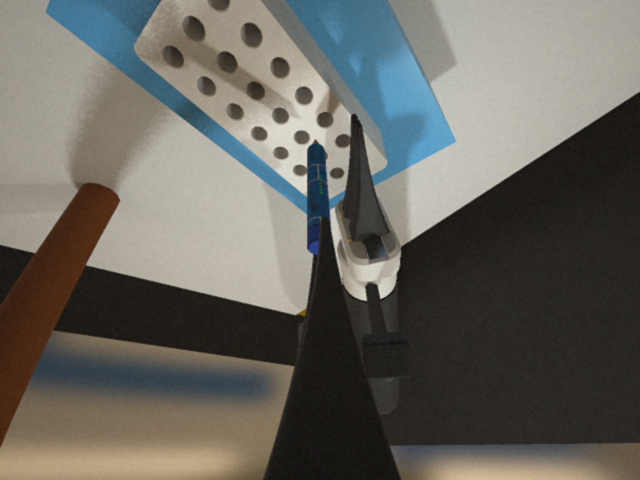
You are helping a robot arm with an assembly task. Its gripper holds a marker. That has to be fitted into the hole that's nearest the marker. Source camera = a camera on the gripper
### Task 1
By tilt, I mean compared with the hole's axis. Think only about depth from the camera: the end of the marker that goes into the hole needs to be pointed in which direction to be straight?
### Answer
Toward the camera
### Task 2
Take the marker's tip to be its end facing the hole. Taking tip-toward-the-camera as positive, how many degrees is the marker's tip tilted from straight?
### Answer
-7.4 degrees
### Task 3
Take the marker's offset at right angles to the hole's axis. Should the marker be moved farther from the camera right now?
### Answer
No
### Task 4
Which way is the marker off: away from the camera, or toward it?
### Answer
away
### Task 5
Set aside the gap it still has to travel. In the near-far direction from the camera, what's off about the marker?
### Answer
It's too far from the camera.
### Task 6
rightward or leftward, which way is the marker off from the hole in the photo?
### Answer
leftward
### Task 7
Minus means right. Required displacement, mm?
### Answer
-7 mm
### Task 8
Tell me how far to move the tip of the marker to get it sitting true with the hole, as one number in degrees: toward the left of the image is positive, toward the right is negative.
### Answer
-1.9°
